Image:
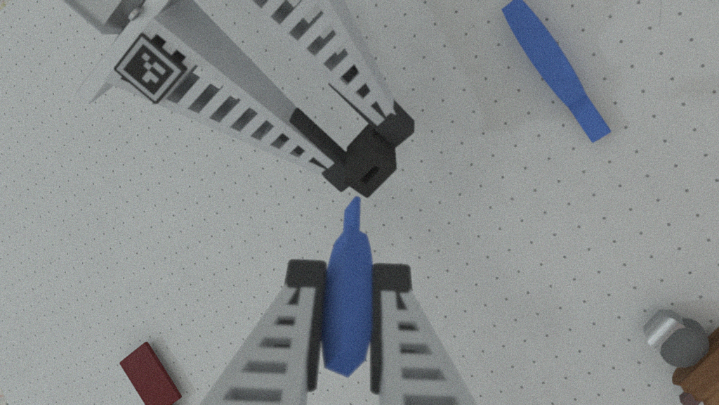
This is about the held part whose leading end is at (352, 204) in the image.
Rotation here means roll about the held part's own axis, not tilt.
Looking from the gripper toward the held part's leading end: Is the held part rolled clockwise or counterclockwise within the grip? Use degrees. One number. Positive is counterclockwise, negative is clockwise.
-30

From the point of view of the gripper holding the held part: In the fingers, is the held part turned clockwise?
Yes

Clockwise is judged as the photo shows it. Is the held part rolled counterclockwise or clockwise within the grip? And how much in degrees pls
30° clockwise

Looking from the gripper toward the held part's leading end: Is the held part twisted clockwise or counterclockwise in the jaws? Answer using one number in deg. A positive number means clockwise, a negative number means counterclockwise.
30
